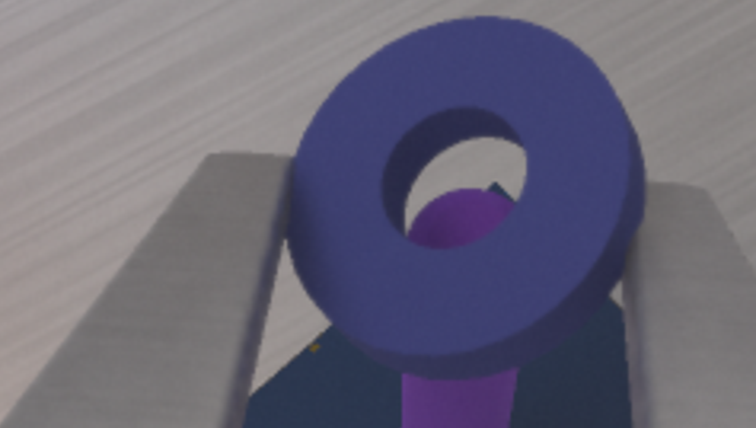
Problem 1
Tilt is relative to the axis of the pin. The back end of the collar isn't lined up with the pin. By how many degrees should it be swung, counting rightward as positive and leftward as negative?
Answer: +21°
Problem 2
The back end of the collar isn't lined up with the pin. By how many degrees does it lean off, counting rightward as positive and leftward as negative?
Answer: -21°
